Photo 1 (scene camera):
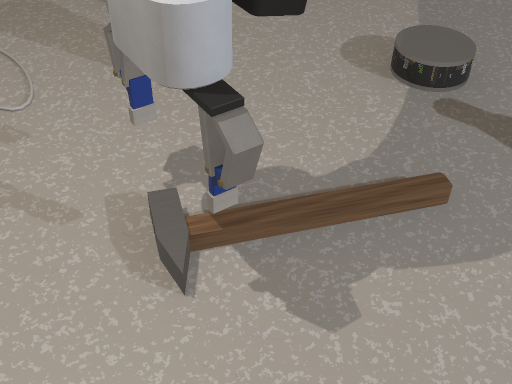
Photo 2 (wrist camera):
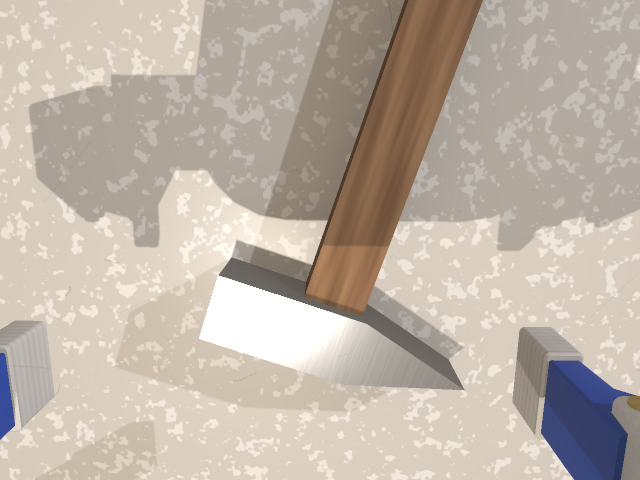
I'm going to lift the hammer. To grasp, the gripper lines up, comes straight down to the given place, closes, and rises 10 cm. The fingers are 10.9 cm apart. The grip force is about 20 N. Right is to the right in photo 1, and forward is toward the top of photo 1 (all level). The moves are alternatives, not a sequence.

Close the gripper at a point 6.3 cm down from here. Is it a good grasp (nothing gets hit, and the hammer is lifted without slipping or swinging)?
Yes.

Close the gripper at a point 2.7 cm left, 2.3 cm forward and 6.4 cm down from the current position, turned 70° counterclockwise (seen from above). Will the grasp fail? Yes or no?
No

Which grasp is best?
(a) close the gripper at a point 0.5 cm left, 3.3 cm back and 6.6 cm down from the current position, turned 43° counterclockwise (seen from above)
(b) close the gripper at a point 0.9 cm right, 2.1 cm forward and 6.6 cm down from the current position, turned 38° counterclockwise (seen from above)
(a)

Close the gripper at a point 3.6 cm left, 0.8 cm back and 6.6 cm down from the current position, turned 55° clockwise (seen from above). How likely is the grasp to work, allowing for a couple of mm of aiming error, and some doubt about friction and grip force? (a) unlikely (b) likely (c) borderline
a

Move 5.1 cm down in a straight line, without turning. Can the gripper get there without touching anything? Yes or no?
Yes

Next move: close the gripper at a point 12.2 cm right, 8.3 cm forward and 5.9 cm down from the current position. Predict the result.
A finger hits the hammer on the way in.

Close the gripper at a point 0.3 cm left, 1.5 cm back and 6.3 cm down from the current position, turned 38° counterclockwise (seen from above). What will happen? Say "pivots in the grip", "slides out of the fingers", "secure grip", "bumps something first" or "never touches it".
secure grip

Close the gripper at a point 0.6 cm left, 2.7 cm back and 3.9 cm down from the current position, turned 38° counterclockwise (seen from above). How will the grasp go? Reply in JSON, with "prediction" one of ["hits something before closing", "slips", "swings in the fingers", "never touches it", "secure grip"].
{"prediction": "never touches it"}

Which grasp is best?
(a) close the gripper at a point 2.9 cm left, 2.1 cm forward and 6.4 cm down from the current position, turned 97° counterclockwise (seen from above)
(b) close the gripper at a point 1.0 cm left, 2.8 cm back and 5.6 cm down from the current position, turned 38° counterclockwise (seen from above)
(b)

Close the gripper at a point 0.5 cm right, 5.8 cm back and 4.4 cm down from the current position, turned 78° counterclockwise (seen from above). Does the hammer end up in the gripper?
No.

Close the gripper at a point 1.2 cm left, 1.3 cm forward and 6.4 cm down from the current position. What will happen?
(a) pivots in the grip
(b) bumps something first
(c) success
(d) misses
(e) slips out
c
